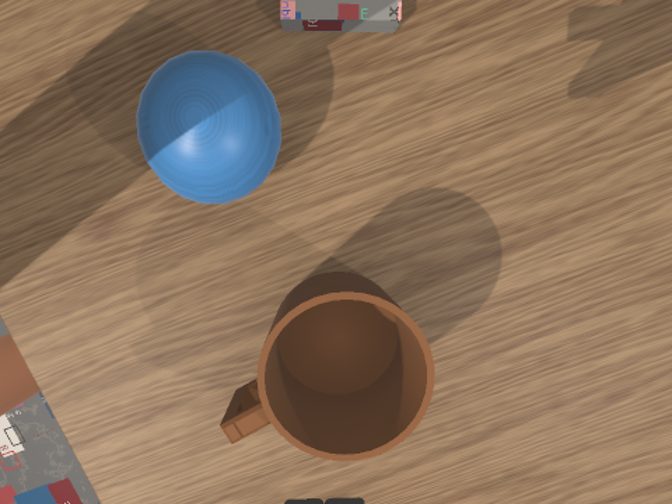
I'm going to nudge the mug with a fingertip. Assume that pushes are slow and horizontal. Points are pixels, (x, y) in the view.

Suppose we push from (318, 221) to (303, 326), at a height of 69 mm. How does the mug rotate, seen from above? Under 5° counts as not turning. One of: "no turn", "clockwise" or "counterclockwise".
counterclockwise

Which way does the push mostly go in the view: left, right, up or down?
down
